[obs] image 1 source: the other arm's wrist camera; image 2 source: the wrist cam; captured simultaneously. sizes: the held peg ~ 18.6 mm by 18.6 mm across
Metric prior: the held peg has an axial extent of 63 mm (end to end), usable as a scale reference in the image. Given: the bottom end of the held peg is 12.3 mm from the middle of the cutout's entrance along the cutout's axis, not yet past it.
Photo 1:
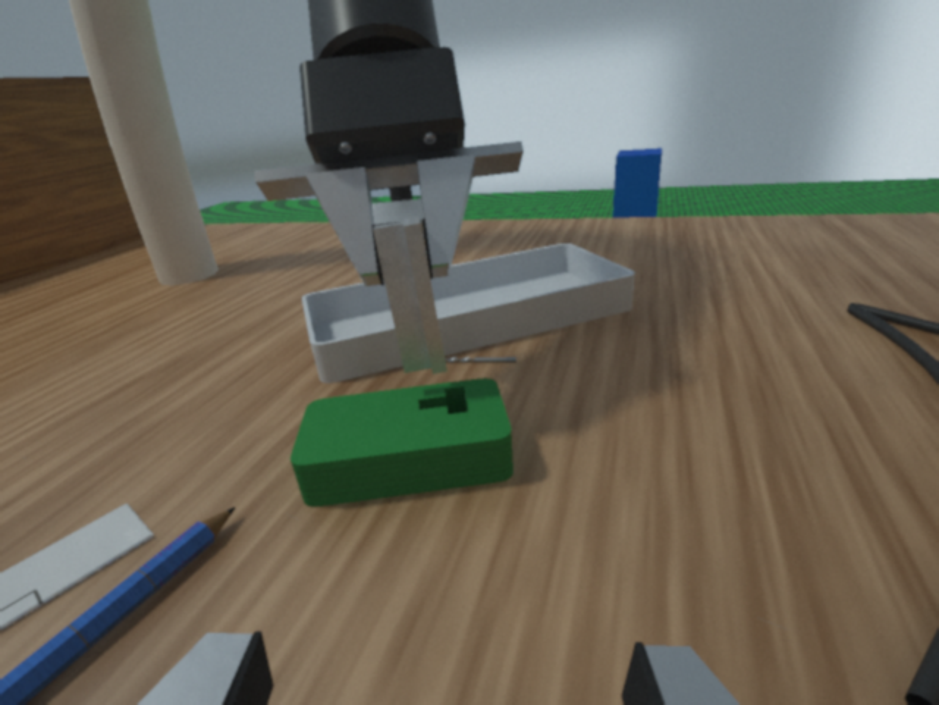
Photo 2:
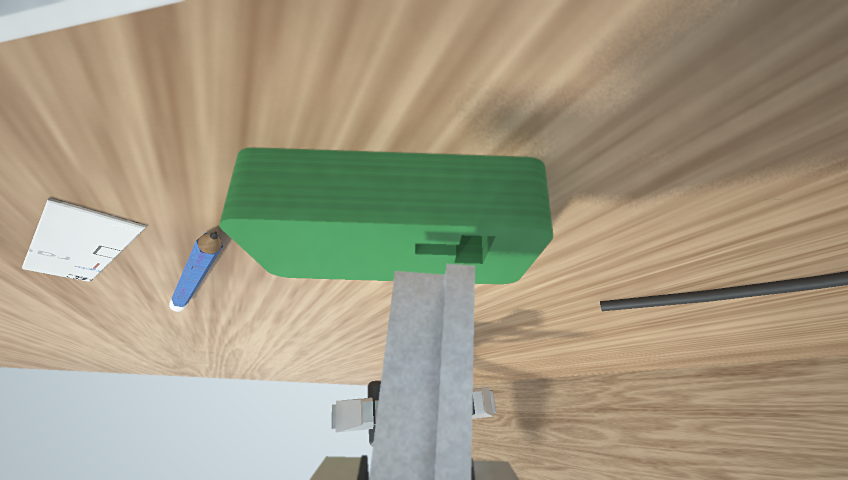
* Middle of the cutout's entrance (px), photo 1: (442, 401)
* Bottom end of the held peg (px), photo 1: (425, 366)
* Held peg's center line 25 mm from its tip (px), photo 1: (414, 314)
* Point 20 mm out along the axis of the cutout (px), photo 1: (437, 361)
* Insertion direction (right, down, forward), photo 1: [0.09, 0.88, 0.46]
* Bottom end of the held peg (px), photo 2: (432, 278)
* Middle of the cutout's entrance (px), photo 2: (452, 250)
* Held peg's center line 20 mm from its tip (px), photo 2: (426, 361)
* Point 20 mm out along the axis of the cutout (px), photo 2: (452, 319)
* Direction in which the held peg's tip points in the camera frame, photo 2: [0.08, -0.88, 0.47]
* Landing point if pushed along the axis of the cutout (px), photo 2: (433, 233)
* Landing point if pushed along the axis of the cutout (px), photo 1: (428, 390)
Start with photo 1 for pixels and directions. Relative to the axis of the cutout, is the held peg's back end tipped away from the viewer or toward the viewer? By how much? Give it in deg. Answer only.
4 deg away
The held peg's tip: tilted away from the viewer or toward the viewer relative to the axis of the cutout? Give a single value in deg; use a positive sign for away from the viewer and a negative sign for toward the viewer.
-4
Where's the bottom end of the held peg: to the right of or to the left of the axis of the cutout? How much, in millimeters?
6 mm left
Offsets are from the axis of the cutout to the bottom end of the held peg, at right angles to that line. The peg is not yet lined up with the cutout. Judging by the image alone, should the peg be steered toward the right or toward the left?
Toward the right
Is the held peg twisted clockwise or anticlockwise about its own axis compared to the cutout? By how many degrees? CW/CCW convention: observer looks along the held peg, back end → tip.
1 deg anticlockwise
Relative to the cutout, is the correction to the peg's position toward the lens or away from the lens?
Toward the lens
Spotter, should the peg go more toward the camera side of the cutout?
Yes
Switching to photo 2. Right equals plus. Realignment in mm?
5 mm
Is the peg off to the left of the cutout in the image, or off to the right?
It's off to the left.
